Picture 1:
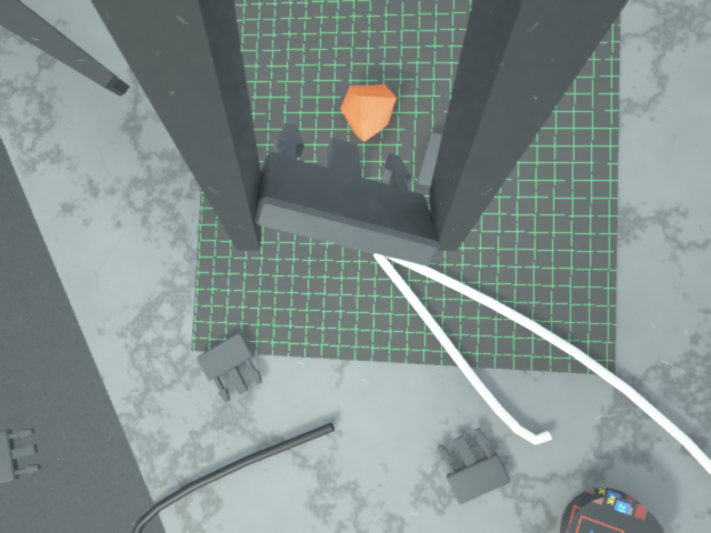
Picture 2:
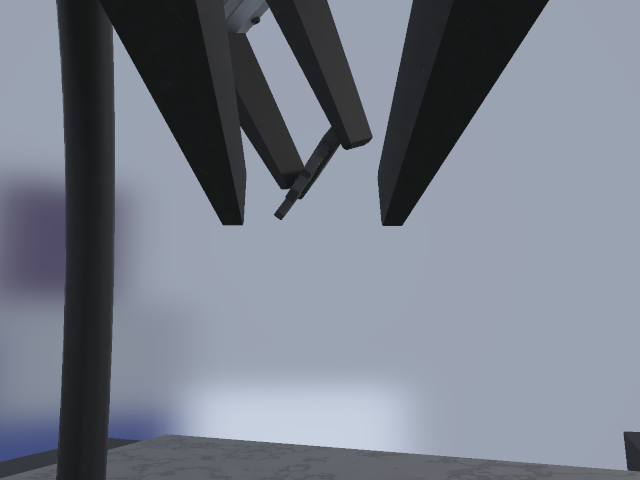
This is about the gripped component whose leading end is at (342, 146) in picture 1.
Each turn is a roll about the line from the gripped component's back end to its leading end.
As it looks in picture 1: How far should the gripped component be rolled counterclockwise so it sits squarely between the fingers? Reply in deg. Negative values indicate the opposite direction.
+18
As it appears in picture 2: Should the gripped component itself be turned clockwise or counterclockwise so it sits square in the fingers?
clockwise
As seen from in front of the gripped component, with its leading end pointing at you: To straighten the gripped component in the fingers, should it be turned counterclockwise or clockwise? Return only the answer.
clockwise
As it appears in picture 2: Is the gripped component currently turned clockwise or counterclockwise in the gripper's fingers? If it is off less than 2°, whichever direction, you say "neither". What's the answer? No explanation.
counterclockwise
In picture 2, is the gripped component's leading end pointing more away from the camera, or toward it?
toward
